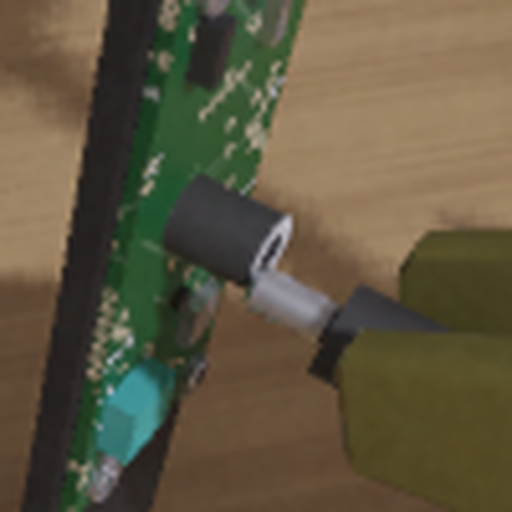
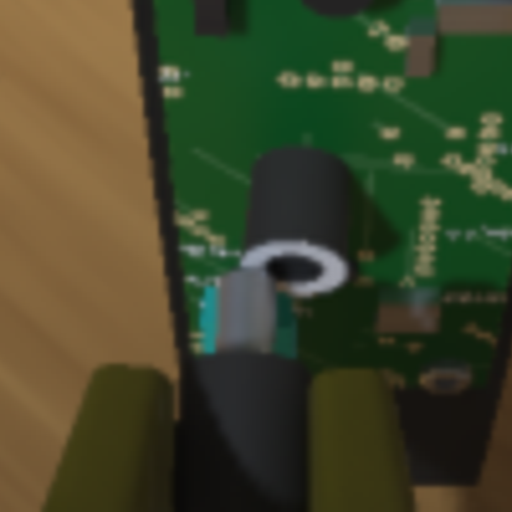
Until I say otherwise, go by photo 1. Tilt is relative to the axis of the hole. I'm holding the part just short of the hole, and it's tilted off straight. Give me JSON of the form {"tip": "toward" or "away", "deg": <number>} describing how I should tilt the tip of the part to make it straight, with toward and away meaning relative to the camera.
{"tip": "away", "deg": 6.3}
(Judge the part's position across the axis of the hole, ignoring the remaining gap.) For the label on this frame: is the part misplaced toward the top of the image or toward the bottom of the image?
Bottom
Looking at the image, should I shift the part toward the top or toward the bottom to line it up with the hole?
Shift it toward the top of the image.
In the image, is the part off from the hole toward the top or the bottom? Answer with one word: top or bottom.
bottom
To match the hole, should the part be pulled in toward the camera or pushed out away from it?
Pushed out
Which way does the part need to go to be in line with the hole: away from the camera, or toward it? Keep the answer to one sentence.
It needs to go away from the camera.
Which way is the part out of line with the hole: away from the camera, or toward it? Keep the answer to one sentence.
It is out of line toward the camera.
